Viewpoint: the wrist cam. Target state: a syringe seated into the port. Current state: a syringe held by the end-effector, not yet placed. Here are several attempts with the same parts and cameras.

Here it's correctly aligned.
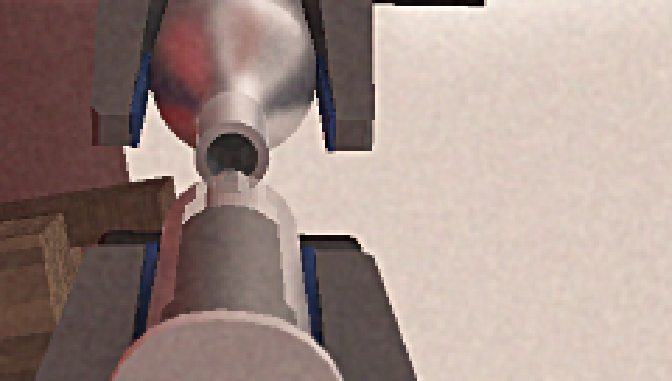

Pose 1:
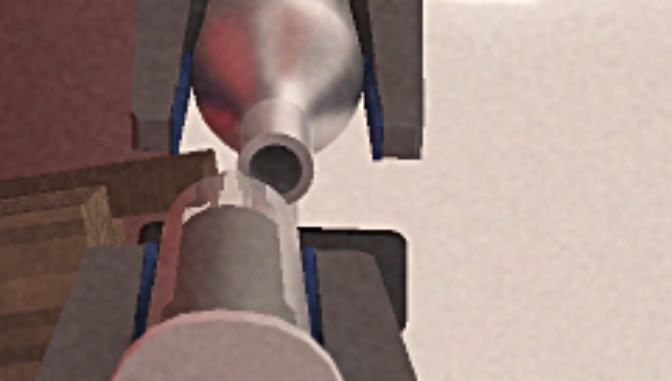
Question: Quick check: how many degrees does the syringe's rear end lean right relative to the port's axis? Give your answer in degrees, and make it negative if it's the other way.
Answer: +2
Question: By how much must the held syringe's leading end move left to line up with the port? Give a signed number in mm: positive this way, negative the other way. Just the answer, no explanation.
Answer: -5.2
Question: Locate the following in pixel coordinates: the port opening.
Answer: (275,170)
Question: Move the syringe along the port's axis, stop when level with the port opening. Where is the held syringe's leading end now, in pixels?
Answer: (233,169)

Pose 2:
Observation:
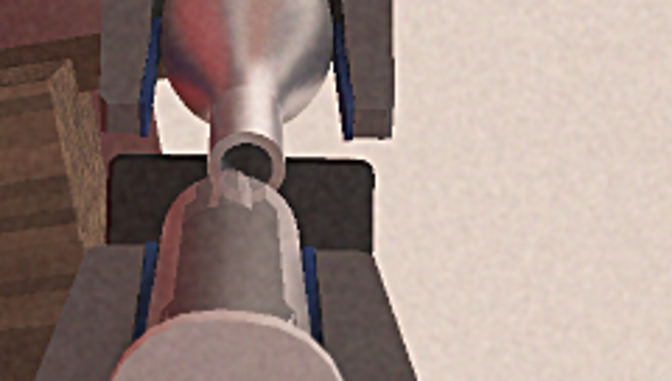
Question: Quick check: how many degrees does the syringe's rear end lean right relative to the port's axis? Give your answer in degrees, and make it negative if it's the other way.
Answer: 0
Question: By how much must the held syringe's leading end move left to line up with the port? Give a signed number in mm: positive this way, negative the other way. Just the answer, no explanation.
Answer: -1.8
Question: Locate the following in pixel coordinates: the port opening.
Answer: (246,167)
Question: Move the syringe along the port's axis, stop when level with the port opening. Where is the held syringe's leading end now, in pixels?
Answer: (231,167)

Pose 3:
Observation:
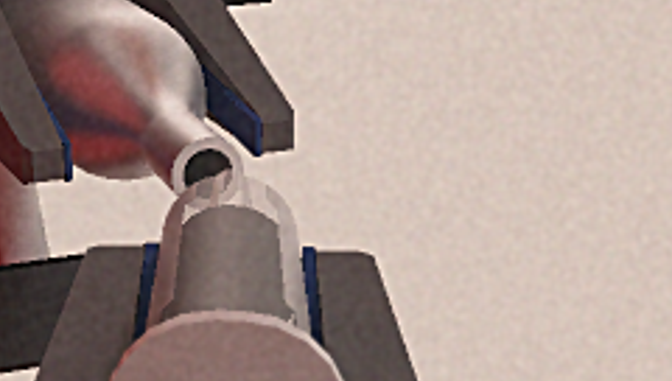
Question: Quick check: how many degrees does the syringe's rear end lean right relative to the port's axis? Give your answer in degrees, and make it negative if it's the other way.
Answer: -19
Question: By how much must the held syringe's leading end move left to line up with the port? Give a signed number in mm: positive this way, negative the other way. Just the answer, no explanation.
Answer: -0.9
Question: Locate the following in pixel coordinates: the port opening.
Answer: (207,173)
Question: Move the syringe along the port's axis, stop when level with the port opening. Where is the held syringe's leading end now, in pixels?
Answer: (201,160)

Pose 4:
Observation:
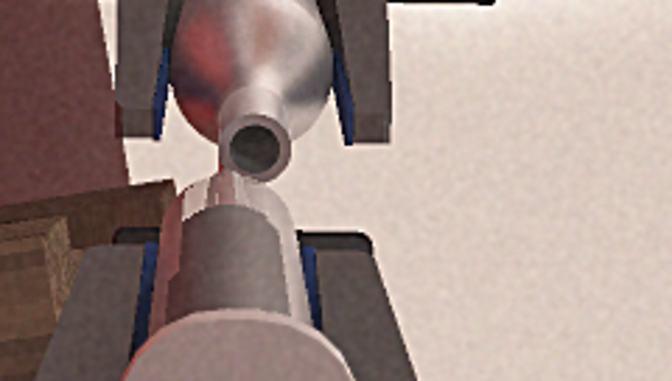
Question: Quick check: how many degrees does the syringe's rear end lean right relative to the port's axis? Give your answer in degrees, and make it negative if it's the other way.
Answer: +1
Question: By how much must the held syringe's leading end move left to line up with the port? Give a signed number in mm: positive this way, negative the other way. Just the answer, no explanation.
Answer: -3.6
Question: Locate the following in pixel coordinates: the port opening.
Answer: (254,149)
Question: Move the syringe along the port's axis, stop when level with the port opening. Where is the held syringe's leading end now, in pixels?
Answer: (227,149)

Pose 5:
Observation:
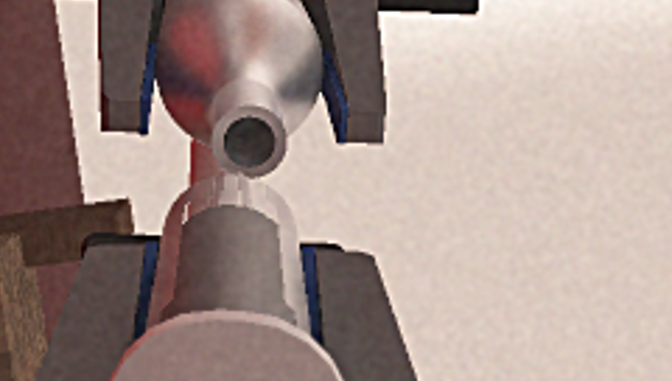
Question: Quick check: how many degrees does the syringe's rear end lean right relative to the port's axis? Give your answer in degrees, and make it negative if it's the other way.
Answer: -2
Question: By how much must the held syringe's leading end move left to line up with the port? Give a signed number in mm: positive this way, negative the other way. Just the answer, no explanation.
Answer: -2.8
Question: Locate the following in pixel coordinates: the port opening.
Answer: (249,142)
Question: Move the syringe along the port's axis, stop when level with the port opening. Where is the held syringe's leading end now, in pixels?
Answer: (229,162)

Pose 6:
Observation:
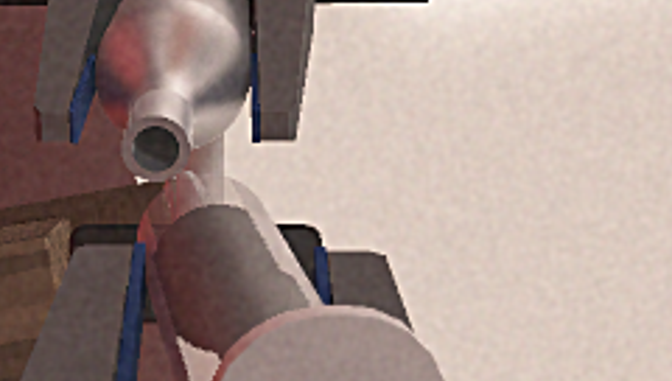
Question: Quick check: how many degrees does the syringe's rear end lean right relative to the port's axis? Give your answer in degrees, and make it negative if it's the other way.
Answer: +10
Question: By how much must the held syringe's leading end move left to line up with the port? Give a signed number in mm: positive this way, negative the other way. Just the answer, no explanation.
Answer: +4.2
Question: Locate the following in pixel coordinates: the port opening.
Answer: (155,149)
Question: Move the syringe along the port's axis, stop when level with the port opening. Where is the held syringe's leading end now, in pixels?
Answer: (190,128)

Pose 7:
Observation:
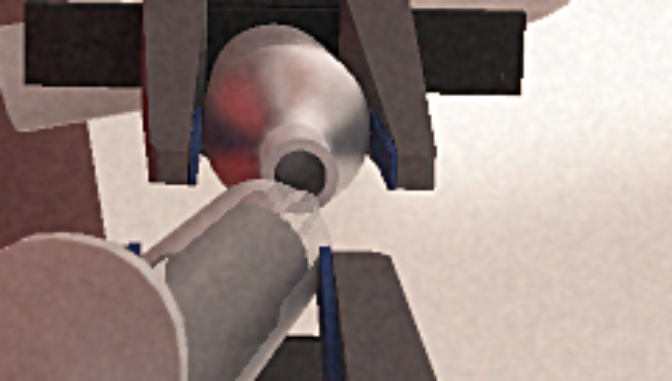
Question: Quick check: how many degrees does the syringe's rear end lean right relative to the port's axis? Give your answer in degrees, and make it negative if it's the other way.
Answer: -16
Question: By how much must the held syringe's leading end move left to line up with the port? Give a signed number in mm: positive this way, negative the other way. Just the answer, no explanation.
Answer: -0.3
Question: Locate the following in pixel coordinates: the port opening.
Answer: (300,176)
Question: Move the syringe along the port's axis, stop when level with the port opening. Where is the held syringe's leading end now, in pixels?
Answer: (298,193)
